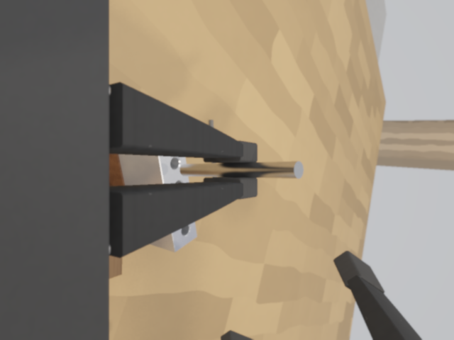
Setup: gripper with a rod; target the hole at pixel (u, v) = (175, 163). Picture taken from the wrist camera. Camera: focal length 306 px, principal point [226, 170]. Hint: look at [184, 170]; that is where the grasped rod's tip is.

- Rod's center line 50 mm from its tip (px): [255, 169]
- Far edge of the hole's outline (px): [179, 164]
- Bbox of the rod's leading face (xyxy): [179, 163, 189, 176]
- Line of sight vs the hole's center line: 46°
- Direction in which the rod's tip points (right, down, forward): [-0.71, 0.00, 0.71]
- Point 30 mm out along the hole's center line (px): [216, 167]
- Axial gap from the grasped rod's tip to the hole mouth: 13.4 mm
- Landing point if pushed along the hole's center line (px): [167, 168]
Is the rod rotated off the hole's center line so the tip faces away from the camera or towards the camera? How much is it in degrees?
Away, 10°
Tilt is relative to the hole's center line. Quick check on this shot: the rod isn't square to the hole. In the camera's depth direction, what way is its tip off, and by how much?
Away from the camera, 10°
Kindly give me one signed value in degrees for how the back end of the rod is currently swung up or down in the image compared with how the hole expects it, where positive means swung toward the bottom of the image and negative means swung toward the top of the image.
-4°
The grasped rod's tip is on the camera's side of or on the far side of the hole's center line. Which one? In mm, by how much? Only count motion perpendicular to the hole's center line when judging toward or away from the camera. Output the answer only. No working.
Camera's side, 6.2 mm
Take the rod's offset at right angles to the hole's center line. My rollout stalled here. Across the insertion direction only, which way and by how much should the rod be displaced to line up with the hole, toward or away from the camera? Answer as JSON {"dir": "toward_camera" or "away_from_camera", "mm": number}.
{"dir": "away_from_camera", "mm": 6.2}
